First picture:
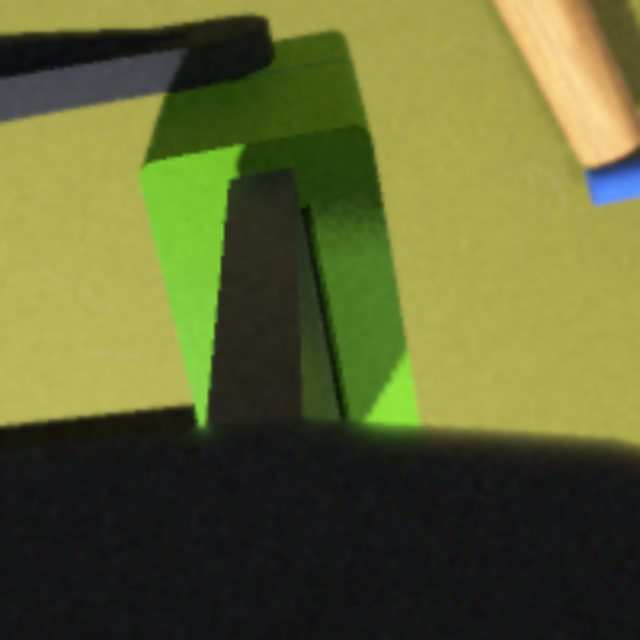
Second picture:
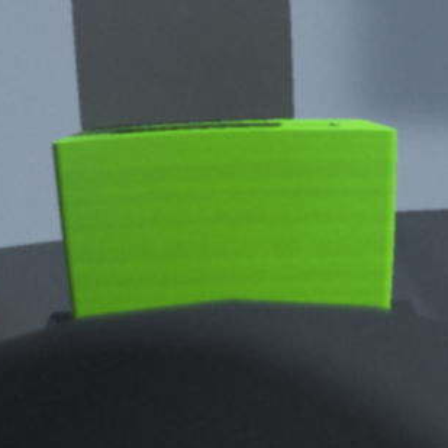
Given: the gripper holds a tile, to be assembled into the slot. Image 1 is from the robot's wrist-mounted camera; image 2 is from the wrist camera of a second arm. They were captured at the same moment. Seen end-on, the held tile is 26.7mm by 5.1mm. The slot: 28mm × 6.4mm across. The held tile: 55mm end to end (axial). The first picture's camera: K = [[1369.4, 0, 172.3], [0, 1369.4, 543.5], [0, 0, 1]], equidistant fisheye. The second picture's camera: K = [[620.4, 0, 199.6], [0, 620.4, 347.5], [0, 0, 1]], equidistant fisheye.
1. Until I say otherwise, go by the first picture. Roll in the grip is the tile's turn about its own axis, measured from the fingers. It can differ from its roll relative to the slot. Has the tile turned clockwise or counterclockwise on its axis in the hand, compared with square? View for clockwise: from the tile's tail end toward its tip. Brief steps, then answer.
Across its tip, its midline runs from [261, 327] to [321, 317]
Square in the fingers, that would run from [260, 323] to [322, 322]
So it's rolled about 9° counterclockwise
Answer: counterclockwise

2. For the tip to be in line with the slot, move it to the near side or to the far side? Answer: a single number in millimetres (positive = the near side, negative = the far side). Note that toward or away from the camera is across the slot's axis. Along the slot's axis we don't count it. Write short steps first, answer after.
The first picture: tip at [291, 322], slot at [298, 368]
The second picture: tip at [187, 121], slot at [223, 125]
Let g be the gap along the axis, d the offset away from the first picture's camera, and s the offset to the right in the first picture
s ≈ -0.5 mm
In the first picture it looks -3.8 mm out along the axis: 0.43 g + 0.9 d = -3.8
In the second picture it looks 0.7 mm out along the axis: 1.0 g - 0.01 d + 0.07 s = 0.7
Solving: g = 0.7 mm, d = -4.6 mm
Answer: -4.6

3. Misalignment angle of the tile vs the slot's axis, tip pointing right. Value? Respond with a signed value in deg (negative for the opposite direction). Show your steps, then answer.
Tip at [291, 322]
10 mm back along its center line: [292, 374]
If it were straight, that would be at [292, 374]
The difference has a component of 0.2 px right
At about 13.03 px/mm, that's 0.2 / 13.03 = 0.0 mm
Its tail end leans asin(0.0 / 10) = 0° that way
Answer: 0
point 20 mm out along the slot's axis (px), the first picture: [301, 486]
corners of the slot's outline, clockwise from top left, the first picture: [228, 222], [305, 208], [360, 500], [290, 511]
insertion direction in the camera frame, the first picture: [0.07, -0.54, 0.84]
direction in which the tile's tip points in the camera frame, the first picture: [0.07, -0.54, 0.84]
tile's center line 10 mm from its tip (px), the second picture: [183, 45]
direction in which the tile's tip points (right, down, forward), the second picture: [0.05, 0.91, 0.41]
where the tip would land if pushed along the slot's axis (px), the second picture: [188, 127]
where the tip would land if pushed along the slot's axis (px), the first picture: [291, 319]
